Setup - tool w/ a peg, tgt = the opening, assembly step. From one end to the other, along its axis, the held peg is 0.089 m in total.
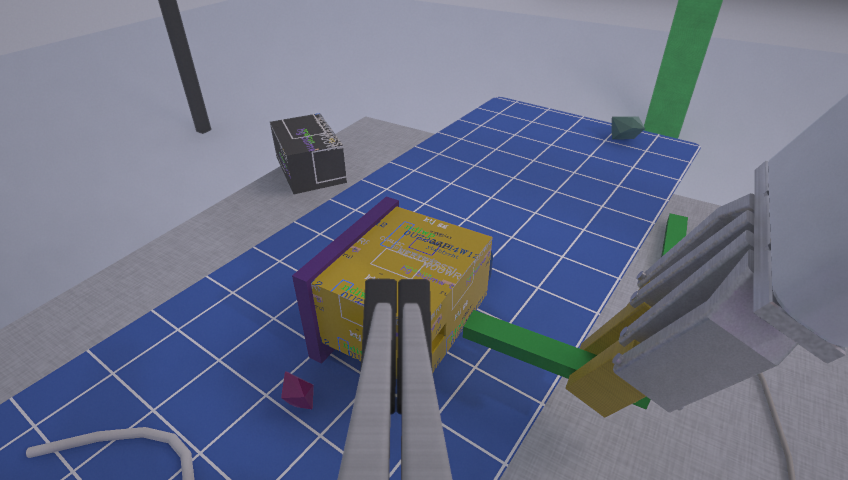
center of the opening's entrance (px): (439, 338)
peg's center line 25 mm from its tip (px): (514, 341)
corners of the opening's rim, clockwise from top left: (445, 323), (445, 335), (432, 353), (432, 341)
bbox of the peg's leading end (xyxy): [462, 309, 473, 337]
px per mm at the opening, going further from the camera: 0.6
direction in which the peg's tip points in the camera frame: [-0.88, -0.28, 0.38]
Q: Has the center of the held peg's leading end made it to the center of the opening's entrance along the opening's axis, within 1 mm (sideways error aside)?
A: no
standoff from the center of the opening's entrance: 9.6 mm
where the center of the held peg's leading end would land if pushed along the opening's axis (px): (451, 316)
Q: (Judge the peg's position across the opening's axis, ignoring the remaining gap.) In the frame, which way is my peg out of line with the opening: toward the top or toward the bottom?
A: top
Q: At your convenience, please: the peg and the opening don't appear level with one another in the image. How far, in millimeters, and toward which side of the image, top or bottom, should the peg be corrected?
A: Toward the bottom, 12.7 mm
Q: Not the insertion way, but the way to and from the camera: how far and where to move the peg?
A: 5.5 mm closer to the camera
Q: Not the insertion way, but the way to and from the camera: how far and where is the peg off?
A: 5.5 mm too far from the camera
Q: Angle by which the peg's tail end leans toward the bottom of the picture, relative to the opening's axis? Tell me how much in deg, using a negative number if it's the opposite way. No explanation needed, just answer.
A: -1.2
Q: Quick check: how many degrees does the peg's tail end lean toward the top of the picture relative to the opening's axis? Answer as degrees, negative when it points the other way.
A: 1.2
